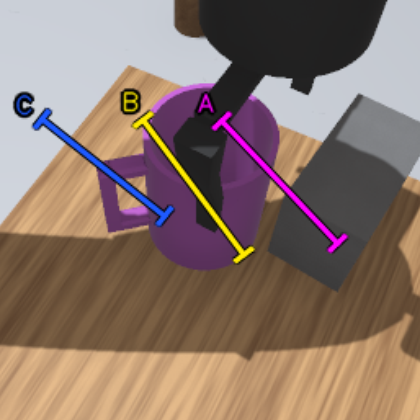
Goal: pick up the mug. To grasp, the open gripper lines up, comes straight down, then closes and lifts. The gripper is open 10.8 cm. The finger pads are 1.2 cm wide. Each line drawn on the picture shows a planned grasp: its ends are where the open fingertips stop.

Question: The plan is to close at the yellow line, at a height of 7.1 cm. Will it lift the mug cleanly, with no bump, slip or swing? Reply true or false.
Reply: true
